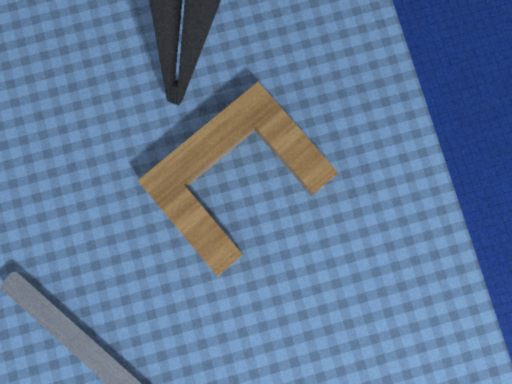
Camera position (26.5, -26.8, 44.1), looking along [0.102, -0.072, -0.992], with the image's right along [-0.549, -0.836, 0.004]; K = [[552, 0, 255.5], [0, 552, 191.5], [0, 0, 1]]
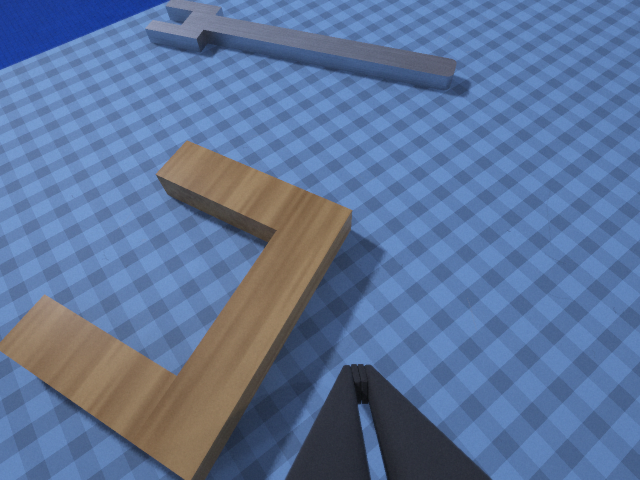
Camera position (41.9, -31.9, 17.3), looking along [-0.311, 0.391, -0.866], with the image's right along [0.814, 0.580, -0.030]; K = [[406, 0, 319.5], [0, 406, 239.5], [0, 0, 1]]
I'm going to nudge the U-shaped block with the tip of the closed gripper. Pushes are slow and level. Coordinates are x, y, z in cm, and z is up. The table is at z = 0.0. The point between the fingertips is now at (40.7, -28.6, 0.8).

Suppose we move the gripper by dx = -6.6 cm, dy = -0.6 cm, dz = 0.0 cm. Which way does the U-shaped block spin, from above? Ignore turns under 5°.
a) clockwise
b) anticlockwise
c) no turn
c
